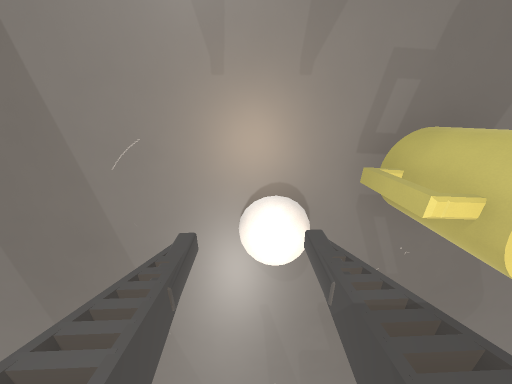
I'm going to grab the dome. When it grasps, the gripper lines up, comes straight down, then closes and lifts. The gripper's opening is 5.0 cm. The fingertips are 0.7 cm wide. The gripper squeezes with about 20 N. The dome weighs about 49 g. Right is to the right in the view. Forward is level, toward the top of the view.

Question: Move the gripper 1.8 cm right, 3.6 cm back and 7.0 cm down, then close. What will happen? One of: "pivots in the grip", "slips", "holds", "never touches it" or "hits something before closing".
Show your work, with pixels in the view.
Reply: Open fingertips: (243, 227) and (299, 226)
Their height above the table: 1.5 cm
Way in: a finger hits the dome at (303, 237).
Answer: hits something before closing
